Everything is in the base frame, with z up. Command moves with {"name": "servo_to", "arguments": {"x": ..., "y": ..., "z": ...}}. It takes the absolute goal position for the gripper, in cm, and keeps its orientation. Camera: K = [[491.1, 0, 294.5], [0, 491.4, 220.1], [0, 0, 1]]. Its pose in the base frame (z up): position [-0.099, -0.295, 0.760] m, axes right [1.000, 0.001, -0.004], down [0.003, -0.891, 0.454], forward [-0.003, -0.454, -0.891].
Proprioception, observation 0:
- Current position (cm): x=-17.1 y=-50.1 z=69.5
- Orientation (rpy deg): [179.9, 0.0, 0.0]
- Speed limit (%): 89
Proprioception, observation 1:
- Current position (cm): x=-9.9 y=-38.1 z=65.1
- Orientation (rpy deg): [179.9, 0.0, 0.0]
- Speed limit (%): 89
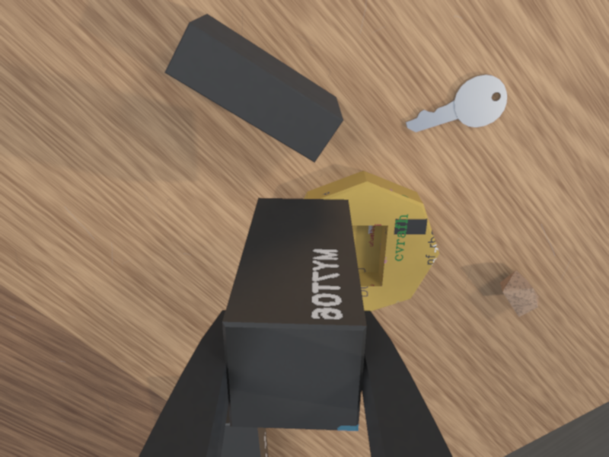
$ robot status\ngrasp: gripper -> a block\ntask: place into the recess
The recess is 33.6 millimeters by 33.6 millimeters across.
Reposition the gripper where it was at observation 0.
{"name": "servo_to", "arguments": {"x": -17.1, "y": -50.1, "z": 69.5}}
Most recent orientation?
[179.9, 0.0, 0.0]
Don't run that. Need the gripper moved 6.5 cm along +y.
{"name": "servo_to", "arguments": {"x": -9.9, "y": -31.6, "z": 65.1}}
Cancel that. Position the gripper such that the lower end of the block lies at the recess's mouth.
{"name": "servo_to", "arguments": {"x": -7.6, "y": -41.5, "z": 60.8}}
